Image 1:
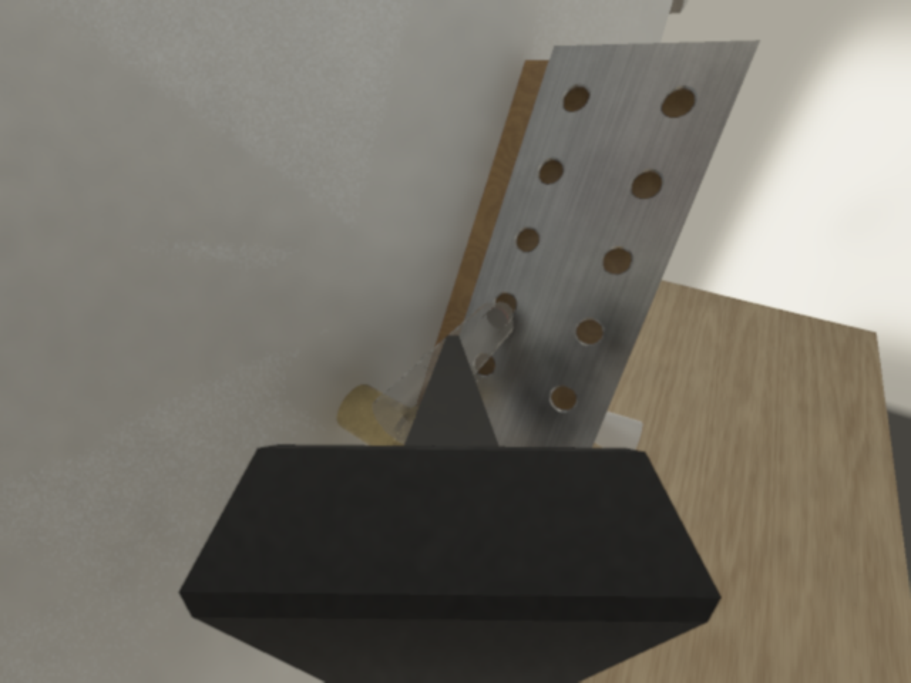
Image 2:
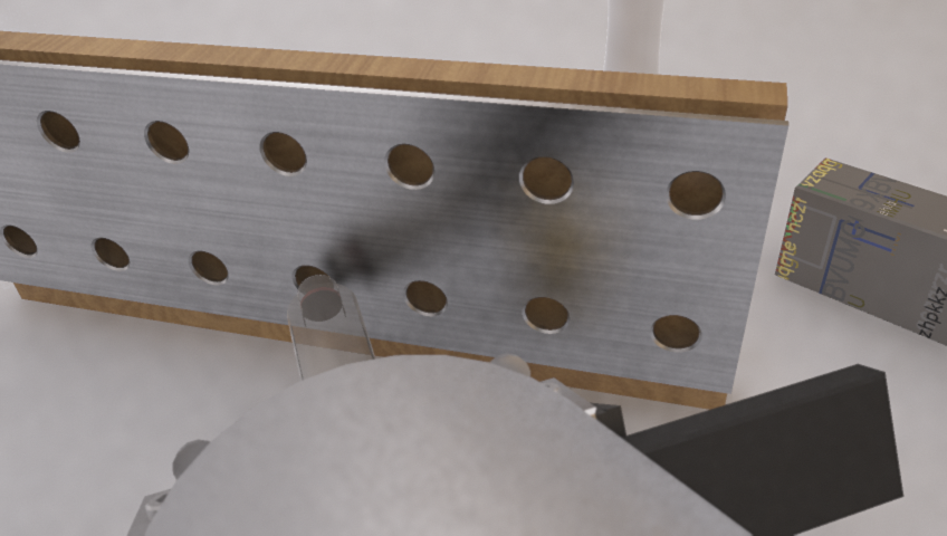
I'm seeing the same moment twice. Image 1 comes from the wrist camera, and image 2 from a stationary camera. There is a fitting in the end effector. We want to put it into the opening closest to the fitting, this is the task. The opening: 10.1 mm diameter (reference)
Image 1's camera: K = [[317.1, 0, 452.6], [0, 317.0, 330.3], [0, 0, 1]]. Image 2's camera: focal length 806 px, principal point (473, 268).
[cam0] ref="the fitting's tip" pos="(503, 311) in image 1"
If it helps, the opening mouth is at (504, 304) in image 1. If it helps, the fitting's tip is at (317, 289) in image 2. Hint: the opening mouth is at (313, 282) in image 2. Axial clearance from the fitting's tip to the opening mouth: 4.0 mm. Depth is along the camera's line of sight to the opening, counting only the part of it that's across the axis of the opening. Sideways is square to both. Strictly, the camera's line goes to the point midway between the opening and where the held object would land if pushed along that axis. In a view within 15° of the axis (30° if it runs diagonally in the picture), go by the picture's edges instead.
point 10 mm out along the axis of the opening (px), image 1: (498, 302)
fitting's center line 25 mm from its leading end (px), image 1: (473, 342)
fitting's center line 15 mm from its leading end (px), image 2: (328, 331)
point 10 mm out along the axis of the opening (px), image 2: (295, 309)
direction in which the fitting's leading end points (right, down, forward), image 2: [-0.31, -0.62, 0.72]
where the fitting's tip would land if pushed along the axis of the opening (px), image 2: (324, 279)
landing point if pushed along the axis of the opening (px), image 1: (505, 312)
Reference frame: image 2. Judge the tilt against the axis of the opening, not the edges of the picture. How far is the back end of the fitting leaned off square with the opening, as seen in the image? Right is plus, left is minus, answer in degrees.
29°
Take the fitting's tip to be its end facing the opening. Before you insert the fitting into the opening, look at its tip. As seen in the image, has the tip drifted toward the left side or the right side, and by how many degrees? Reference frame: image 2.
The left side, 29 degrees
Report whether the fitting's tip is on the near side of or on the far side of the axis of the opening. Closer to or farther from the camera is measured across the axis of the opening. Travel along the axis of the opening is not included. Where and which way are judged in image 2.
near side
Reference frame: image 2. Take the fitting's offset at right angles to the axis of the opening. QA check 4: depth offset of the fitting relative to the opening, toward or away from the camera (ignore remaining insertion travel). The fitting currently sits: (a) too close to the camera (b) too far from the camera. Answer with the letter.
a
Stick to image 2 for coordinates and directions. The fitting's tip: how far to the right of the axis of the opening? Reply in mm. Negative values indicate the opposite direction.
+1.8
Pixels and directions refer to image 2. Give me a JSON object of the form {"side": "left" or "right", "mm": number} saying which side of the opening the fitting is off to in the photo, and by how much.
{"side": "right", "mm": 1.8}
